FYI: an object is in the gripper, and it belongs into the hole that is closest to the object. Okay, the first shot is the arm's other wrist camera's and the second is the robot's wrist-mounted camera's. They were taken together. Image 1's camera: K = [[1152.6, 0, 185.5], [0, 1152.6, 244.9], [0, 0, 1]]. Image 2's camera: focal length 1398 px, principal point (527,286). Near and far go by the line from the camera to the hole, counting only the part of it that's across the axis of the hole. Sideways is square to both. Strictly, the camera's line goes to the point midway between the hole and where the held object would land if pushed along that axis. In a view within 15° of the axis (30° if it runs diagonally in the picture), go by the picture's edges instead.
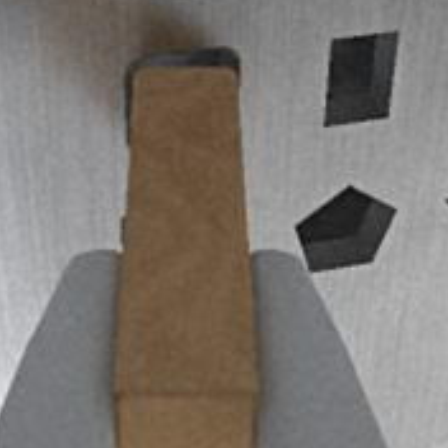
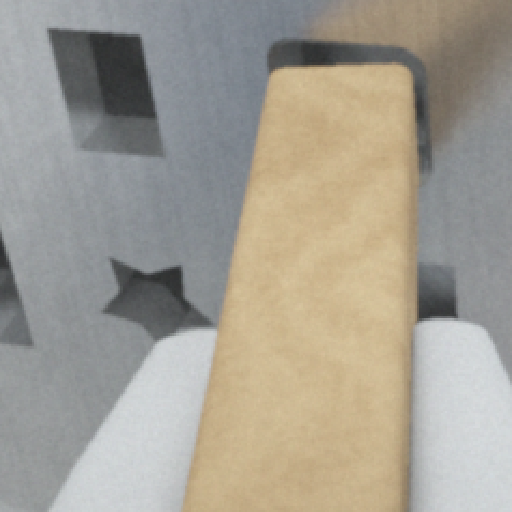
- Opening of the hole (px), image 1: (182,103)
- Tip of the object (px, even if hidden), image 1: (186,109)
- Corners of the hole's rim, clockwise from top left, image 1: (129,63), (235,49), (232,141), (132,155)
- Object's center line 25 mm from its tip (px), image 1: (186,215)
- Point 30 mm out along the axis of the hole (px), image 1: (242,224)
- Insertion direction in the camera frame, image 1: [-0.25, -0.59, 0.77]
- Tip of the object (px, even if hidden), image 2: (346,125)
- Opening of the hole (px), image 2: (351,115)
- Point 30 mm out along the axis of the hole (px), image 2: (249,287)
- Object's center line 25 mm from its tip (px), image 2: (331,265)
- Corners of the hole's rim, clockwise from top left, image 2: (271,43), (417,55), (426,184), (289,171)
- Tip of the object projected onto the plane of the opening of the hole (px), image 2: (351,116)
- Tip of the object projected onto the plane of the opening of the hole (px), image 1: (182,103)
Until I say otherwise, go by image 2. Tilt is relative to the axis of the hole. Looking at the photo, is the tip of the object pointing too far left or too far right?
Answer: It's pointing too far left.
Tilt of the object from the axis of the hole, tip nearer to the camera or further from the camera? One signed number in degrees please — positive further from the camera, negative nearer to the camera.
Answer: +8
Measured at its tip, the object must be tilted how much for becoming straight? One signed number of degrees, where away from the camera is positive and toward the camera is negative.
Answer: -8°
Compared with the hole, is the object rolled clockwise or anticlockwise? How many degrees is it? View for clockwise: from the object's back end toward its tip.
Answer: 0°
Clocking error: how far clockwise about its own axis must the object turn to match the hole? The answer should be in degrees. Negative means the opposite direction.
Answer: 0
